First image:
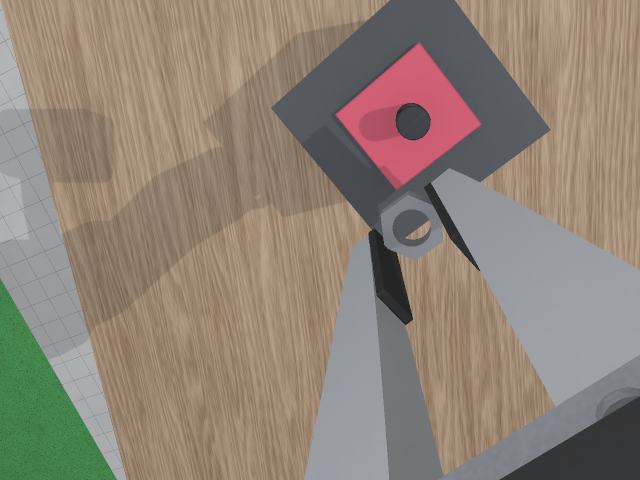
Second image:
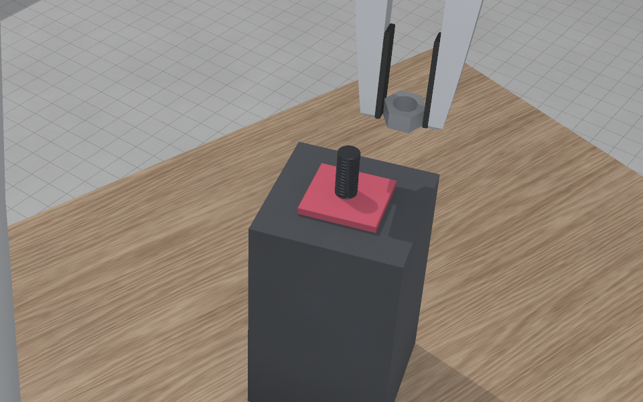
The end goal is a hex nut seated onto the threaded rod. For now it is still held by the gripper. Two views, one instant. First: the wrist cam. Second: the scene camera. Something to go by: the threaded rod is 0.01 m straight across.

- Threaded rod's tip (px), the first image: (413, 123)
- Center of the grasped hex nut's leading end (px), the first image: (412, 222)
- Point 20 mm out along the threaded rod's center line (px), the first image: (417, 129)
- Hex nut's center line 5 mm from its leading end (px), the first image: (412, 225)
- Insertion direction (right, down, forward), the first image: [0.13, -0.28, 0.95]
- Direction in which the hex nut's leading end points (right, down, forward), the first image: [0.19, -0.23, 0.95]
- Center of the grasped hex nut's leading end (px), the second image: (403, 119)
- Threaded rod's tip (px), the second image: (349, 151)
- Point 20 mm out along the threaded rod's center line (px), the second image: (352, 112)
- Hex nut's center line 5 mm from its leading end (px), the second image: (404, 110)
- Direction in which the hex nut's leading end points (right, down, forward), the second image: [-0.03, 0.71, 0.70]
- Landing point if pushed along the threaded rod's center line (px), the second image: (402, 132)
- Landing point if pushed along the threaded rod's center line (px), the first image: (411, 216)

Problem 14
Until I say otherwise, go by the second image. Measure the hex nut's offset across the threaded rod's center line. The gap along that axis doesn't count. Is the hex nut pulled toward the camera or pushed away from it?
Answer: pushed

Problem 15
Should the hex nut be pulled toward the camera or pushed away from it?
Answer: pulled

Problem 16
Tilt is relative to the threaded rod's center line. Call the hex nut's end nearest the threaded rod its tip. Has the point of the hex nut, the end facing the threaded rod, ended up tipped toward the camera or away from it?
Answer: Away from it

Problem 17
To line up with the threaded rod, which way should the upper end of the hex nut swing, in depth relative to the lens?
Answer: Away from the lens
